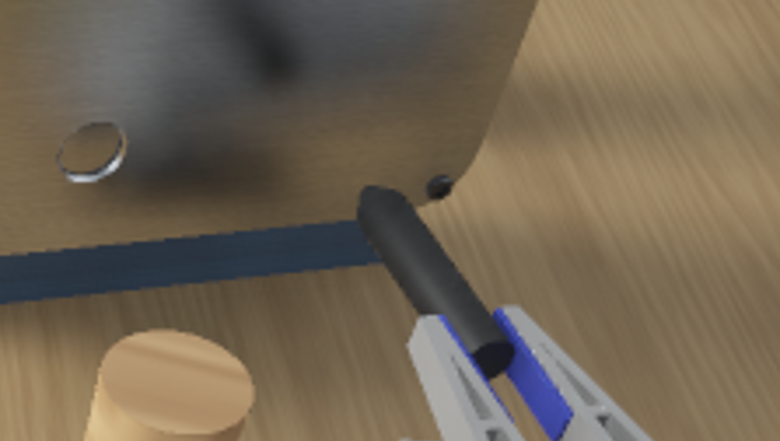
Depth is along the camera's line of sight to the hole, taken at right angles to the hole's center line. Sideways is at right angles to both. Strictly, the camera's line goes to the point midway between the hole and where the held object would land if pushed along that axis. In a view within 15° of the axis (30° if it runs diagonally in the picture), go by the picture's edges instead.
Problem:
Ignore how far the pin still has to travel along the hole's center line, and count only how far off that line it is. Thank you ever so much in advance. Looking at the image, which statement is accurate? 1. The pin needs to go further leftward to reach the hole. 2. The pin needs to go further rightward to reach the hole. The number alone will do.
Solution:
1

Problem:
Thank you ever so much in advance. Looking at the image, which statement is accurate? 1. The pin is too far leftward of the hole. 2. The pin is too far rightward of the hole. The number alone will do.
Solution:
2

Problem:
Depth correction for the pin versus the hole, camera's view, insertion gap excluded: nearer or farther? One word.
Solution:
nearer

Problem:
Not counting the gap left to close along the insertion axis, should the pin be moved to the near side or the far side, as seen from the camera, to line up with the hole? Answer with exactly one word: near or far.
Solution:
near
